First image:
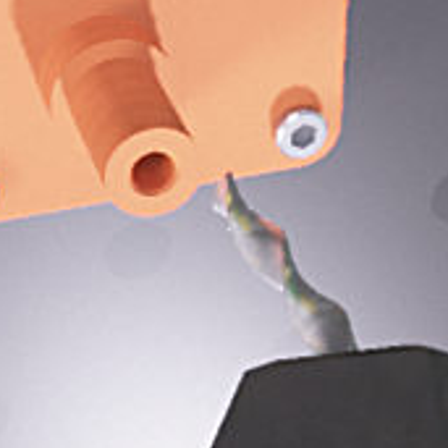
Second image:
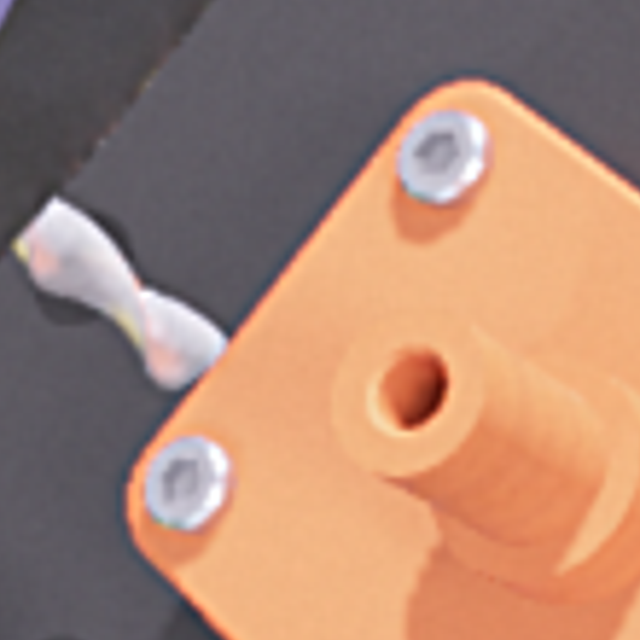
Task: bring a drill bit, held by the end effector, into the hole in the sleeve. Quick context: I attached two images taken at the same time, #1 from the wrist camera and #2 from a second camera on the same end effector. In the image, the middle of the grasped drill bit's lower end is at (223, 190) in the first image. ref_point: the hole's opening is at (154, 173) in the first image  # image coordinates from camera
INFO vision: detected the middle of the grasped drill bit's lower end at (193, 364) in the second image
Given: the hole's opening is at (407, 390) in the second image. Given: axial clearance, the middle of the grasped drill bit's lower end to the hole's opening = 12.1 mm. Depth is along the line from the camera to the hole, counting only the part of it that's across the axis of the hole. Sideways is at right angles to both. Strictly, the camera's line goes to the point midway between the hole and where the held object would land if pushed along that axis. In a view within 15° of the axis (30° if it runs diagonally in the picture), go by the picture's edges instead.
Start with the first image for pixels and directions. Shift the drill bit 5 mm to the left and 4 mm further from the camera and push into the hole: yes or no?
No. Tilt the drill bit's back end 5° to the left and 9° nearer to the camera, pivoting on its leading end. Then make that move, and slide it straight in.
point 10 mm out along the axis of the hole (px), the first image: (184, 231)
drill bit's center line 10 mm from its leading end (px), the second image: (82, 269)
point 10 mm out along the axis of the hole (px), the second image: (310, 331)
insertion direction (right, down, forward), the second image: [0.61, 0.34, 0.71]
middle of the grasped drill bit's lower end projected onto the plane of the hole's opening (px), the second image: (316, 432)
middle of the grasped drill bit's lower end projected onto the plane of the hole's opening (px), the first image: (183, 121)
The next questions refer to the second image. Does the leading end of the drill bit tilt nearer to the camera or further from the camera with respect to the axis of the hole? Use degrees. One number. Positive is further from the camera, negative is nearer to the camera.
-7
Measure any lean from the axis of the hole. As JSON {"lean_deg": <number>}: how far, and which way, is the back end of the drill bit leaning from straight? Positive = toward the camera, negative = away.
{"lean_deg": -7}
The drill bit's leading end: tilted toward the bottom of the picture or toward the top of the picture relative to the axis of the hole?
down
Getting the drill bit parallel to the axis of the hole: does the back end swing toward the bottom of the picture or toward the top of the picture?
down
